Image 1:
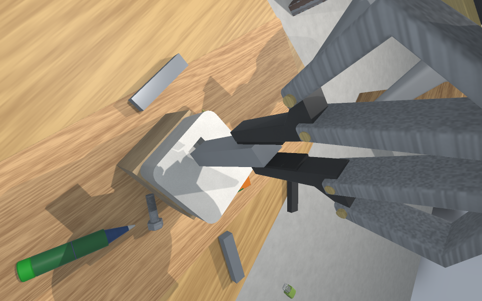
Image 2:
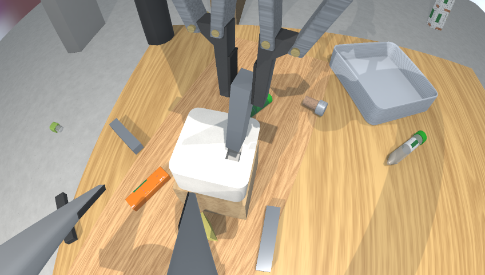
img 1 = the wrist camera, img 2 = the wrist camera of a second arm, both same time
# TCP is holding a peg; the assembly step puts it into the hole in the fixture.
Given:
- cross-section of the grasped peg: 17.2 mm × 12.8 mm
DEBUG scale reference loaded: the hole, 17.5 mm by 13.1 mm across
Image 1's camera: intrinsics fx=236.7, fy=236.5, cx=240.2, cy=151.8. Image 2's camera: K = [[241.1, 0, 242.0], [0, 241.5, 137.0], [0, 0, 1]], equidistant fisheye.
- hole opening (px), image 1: (199, 149)
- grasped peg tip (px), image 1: (202, 153)
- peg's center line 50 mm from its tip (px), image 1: (235, 150)
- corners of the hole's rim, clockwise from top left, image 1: (200, 136), (210, 146), (198, 162), (188, 151)
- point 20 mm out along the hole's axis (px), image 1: (211, 149)
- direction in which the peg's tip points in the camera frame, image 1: [-0.56, 0.04, 0.83]
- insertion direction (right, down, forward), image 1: [-0.58, 0.00, 0.81]
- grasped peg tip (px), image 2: (235, 142)
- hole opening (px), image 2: (234, 152)
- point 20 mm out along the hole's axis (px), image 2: (234, 141)
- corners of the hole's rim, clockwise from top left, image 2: (229, 142), (242, 145), (239, 161), (225, 158)
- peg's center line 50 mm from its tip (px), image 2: (241, 108)
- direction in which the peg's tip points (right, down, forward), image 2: [-0.10, 0.51, 0.86]
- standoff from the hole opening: 10.9 mm
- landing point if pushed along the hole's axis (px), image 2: (235, 148)
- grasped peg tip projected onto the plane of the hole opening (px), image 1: (196, 153)

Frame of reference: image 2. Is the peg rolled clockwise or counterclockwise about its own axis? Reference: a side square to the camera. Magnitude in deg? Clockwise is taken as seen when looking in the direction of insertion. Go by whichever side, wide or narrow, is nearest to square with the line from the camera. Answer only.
clockwise, 15°

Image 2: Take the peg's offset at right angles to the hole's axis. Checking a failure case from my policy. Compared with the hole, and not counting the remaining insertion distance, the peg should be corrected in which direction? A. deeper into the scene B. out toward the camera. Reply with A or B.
B

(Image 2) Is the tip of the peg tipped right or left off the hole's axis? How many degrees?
left, 3°

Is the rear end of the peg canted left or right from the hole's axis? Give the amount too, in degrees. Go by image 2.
right, 3°

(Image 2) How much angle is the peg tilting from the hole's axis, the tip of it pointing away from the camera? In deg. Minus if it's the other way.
1

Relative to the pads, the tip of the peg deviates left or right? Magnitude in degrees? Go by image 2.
left, 5°

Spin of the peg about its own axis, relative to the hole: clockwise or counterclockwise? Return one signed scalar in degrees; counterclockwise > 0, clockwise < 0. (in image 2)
-10

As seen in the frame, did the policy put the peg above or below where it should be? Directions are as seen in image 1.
Below

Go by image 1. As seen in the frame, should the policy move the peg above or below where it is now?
Above
